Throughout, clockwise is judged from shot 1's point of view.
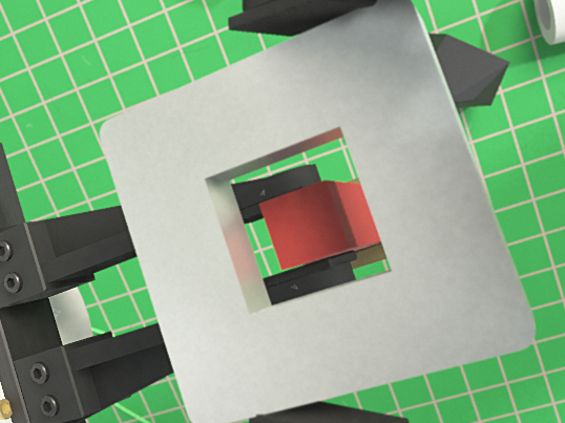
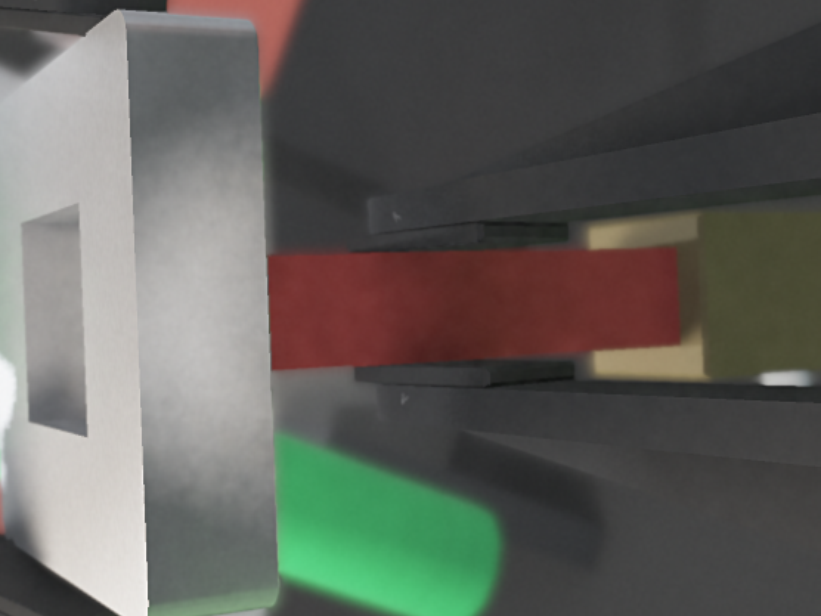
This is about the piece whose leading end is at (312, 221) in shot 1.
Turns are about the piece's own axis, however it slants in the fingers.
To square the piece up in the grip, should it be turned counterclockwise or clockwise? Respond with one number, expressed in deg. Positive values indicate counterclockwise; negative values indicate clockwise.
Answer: -16
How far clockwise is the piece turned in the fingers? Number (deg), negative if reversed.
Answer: -16
